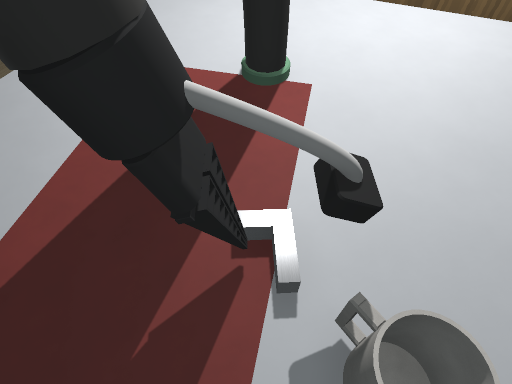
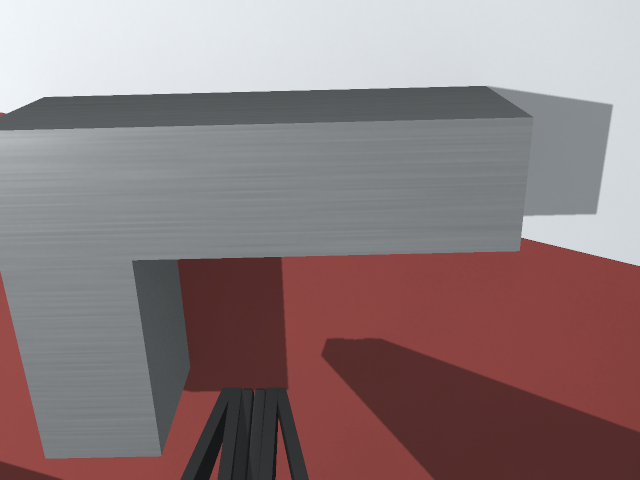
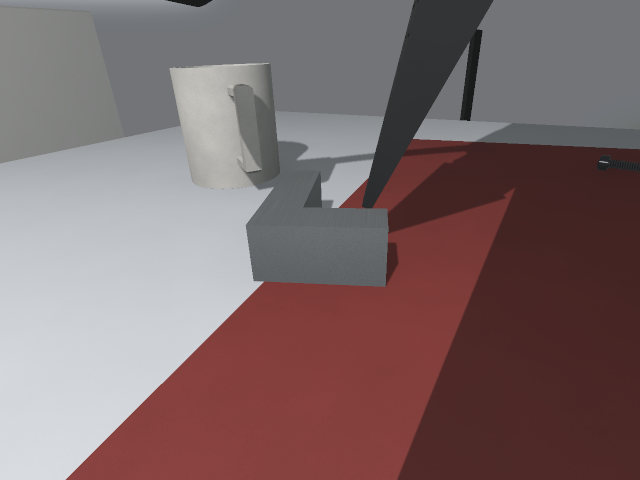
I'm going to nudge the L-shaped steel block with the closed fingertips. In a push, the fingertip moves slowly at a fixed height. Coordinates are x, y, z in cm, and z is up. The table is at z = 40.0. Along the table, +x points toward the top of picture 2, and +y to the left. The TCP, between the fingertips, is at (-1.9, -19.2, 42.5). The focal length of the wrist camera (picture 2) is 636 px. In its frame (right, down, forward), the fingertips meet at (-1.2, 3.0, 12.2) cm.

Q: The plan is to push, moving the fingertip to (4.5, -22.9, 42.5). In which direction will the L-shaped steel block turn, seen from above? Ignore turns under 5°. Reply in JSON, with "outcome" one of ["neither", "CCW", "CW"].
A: {"outcome": "CCW"}
